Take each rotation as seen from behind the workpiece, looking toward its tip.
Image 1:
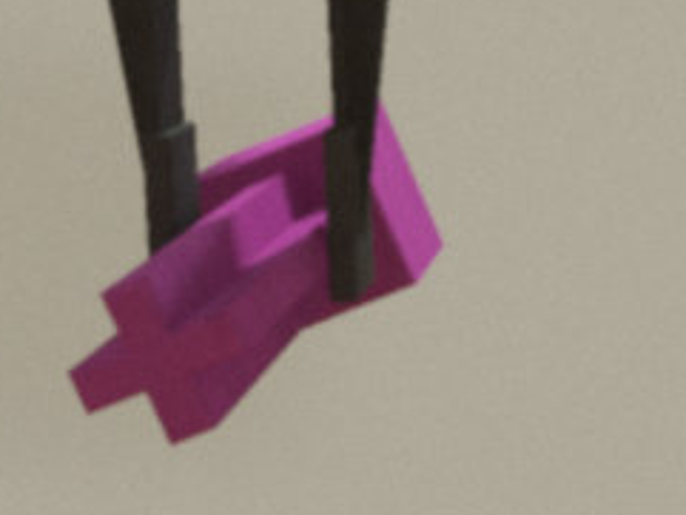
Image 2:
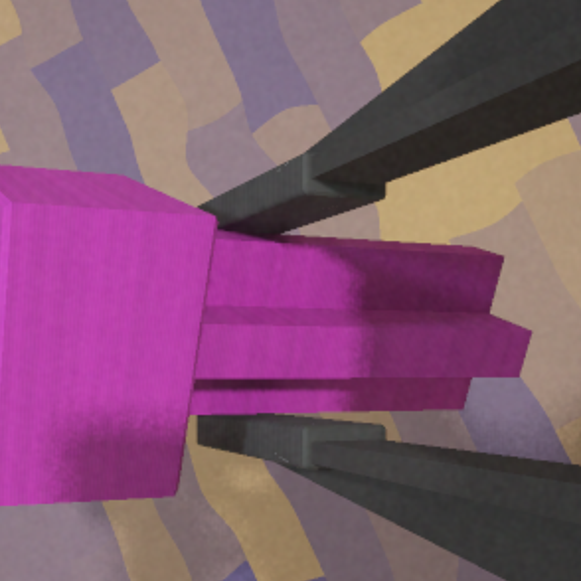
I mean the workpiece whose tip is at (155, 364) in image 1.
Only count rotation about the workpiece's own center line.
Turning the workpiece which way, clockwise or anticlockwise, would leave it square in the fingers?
Anticlockwise

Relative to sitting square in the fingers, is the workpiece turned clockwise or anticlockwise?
Clockwise
